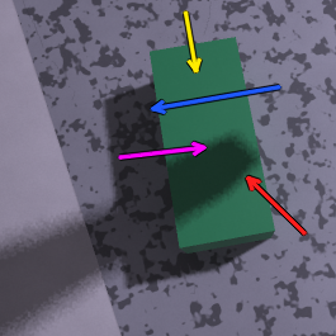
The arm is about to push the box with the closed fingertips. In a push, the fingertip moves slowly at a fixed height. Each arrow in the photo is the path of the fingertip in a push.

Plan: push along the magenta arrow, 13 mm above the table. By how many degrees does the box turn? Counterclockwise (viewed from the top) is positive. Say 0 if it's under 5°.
0
